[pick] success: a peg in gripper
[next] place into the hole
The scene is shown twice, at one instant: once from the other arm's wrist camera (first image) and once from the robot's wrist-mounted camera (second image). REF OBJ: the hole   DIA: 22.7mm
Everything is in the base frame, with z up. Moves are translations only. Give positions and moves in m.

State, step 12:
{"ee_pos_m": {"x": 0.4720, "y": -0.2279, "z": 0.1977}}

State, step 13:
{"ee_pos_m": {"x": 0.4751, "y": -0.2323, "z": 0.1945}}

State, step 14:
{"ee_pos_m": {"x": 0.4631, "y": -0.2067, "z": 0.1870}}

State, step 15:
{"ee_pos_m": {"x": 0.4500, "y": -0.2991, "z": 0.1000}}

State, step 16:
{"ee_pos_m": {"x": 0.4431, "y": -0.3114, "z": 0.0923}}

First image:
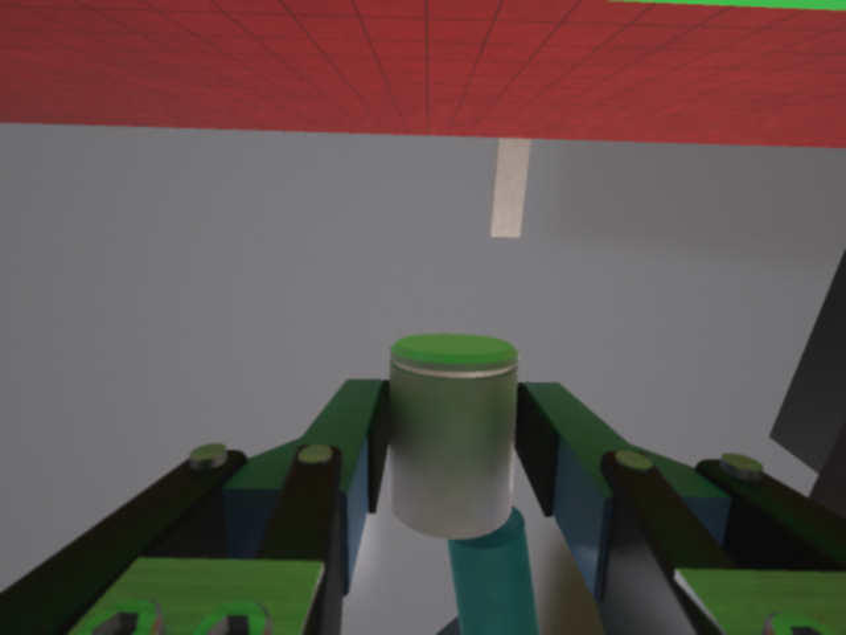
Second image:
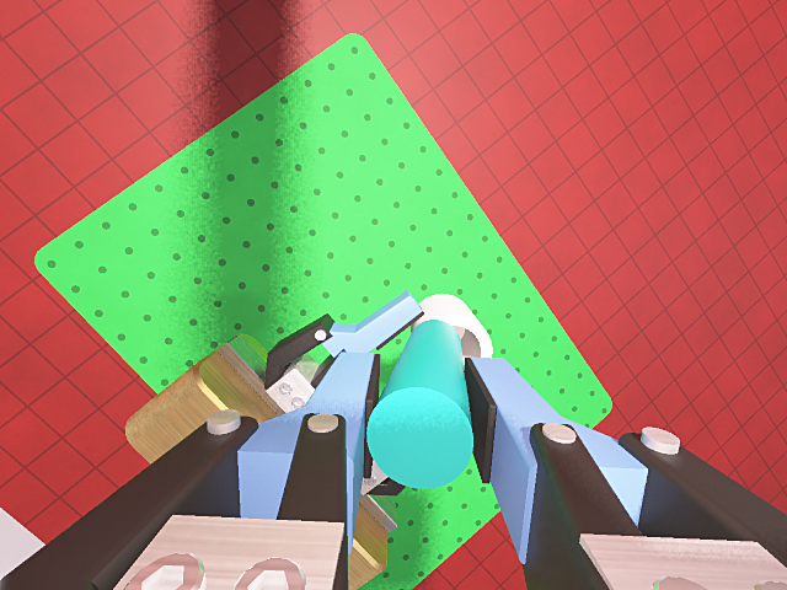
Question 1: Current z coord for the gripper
0.0923
